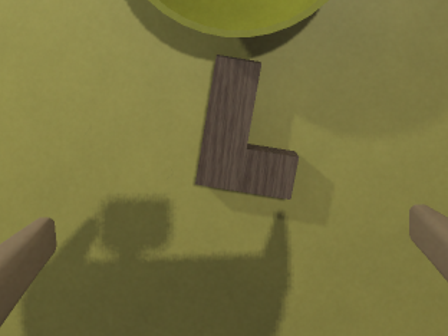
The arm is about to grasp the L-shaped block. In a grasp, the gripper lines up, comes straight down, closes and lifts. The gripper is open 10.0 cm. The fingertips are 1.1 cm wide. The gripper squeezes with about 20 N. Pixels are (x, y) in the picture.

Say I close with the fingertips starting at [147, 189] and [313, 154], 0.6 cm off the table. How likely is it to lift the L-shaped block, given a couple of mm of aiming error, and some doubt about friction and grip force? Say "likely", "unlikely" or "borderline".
borderline
